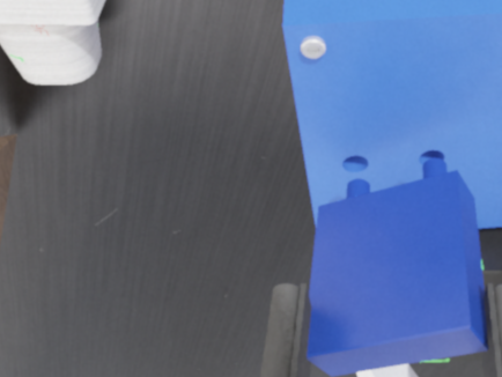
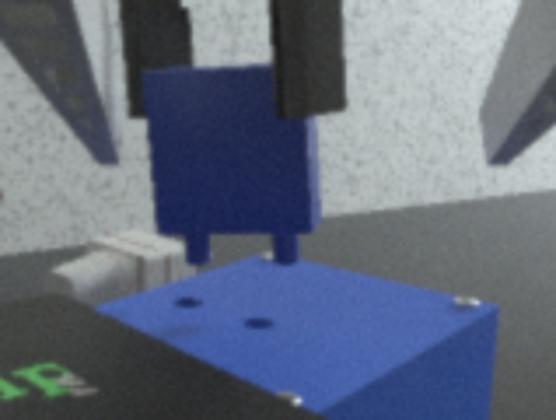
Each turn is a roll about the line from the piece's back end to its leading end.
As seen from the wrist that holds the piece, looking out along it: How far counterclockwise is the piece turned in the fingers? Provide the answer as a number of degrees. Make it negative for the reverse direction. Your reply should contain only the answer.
24
